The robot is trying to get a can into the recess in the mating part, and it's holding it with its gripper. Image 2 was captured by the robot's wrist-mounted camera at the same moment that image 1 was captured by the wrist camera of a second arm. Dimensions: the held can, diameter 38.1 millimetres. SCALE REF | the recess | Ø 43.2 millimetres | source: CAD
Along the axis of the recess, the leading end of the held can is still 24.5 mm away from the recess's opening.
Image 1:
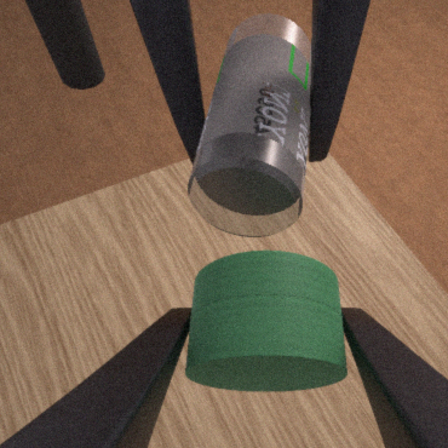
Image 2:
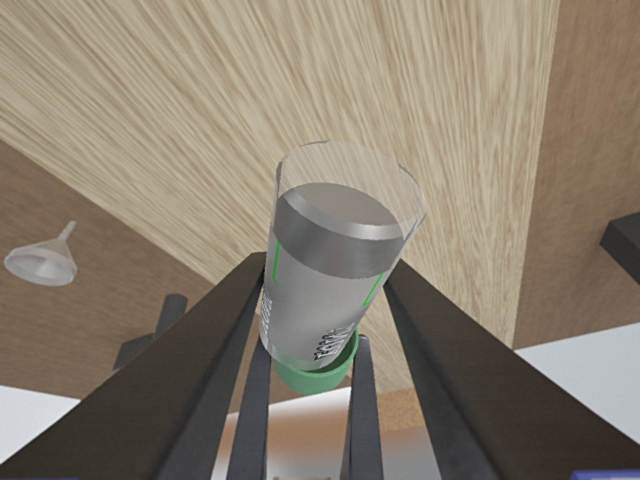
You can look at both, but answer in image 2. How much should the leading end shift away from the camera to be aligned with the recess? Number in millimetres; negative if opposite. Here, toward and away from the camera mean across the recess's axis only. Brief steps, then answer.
Image 2: leading end at (303, 326), recess at (315, 330)
Image 1: leading end at (244, 207), recess at (266, 288)
Let g be the gap along the axis, d the offset away from image 2's camera, and s the offset to the right in image 2
s ≈ -6.0 mm
In image 2 it looks 0.7 mm out along the axis: 0.45 g + 0.89 d + 0.04 s = 0.7
In image 1 it looks 26.7 mm out along the axis: 0.89 g - 0.45 d + 0.05 s = 26.7
Solving: g = 24.6 mm, d = -11.4 mm
Answer: +11.4
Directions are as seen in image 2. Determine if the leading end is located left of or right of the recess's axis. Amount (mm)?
Left, 6.0 mm
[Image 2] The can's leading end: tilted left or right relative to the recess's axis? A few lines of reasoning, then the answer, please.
Leading end at (303, 326)
50 mm back along its center line: (329, 252)
If it were straight, that would be at (311, 250)
The difference has a component of 17.9 px right
At about 3.2 px/mm, that's 17.9 / 3.2 = 5.6 mm
Its tail end leans asin(5.6 / 50) = 6° that way, so its leading end points left
Answer: Left
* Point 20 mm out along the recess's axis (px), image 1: (266, 237)
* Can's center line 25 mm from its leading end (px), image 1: (254, 152)
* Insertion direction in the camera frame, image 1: [0.00, 0.90, -0.44]
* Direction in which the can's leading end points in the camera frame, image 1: [-0.11, 0.89, -0.44]
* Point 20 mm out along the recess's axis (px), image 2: (318, 311)
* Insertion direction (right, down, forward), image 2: [-0.09, 0.69, 0.72]
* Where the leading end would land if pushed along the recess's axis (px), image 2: (300, 350)
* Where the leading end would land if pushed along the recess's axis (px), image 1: (241, 272)
